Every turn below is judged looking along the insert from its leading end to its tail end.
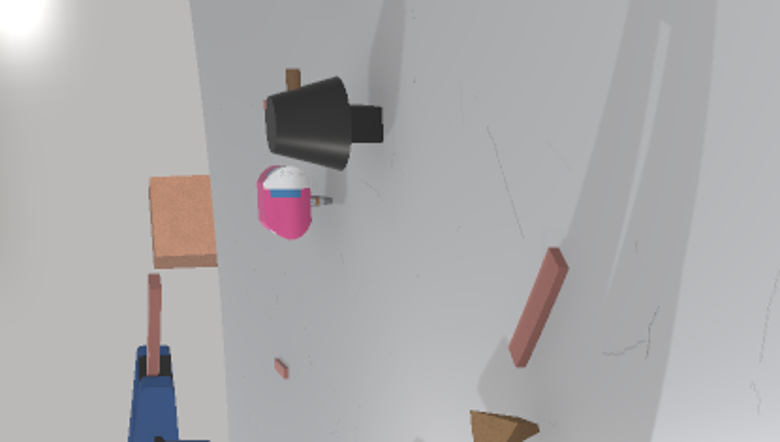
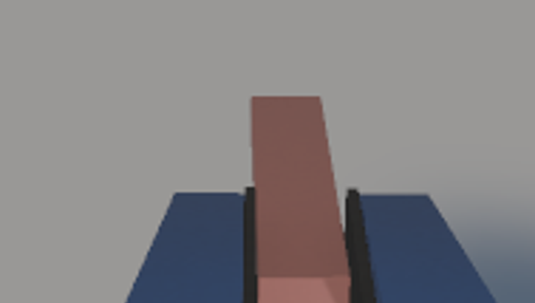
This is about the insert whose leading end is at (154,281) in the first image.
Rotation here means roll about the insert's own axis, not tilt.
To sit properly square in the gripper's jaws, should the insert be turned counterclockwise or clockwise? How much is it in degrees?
0.0 degrees
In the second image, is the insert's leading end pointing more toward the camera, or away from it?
away
